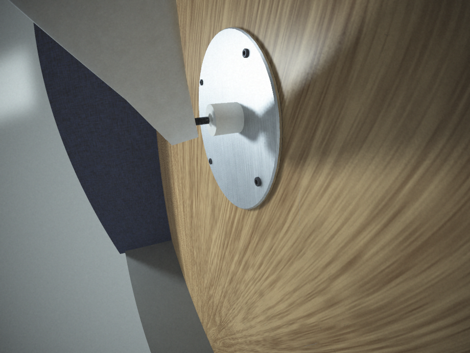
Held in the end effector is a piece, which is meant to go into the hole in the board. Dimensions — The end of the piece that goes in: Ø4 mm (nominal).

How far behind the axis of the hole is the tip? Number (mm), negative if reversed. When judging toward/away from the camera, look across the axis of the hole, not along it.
-0.3
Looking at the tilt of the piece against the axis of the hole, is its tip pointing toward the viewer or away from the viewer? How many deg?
Can't tell exactly from this view: somewhere between 18° toward and 14° away. A closer look or another angle would help.
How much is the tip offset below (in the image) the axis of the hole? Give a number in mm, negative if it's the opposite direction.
-0.2
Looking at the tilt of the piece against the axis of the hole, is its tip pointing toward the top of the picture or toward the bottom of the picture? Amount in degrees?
0°
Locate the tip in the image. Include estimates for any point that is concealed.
[208, 120]
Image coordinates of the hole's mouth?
[210, 120]
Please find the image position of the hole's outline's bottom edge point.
[211, 125]
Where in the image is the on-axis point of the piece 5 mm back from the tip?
[198, 121]
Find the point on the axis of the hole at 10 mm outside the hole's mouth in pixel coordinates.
[191, 122]
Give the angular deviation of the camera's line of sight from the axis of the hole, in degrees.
72°
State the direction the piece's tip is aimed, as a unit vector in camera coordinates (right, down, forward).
[0.90, -0.20, 0.38]
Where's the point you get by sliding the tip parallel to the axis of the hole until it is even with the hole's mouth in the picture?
[210, 119]
